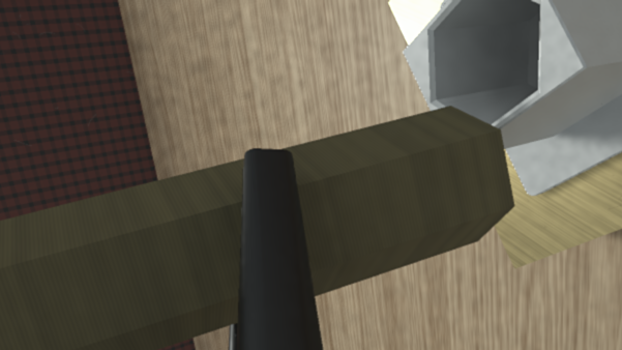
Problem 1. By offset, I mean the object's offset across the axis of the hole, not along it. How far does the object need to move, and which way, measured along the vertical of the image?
24.2 mm toward the top
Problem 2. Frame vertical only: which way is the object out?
Toward the bottom
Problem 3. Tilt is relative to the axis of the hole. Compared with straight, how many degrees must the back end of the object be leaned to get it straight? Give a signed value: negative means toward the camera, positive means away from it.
-11°
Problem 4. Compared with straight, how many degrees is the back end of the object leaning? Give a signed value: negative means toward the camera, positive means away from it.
+11°
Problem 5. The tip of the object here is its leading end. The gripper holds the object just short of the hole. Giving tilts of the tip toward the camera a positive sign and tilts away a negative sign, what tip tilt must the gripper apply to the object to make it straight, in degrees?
-11°
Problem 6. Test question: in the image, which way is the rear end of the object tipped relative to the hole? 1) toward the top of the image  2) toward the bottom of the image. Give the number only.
2
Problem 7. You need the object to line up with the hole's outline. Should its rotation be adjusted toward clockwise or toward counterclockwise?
It should be adjusted toward clockwise.
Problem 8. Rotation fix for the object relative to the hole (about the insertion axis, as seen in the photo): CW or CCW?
CW
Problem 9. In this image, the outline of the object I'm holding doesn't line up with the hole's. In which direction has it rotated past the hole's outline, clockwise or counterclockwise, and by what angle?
Counterclockwise, 11°.
